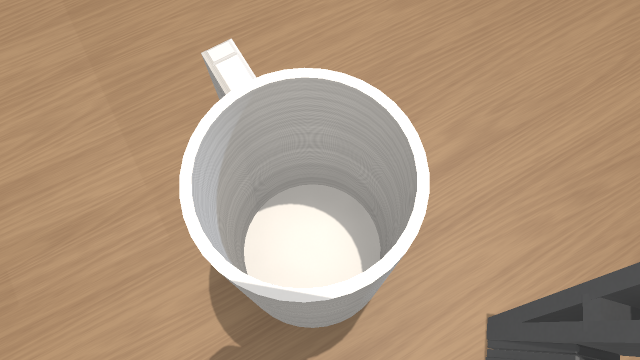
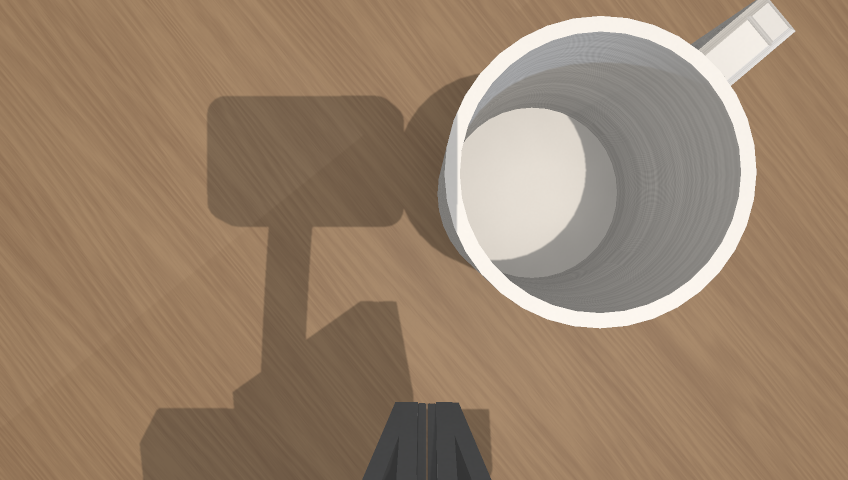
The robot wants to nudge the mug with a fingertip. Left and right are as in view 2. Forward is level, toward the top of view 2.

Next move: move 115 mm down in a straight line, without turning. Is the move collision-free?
No
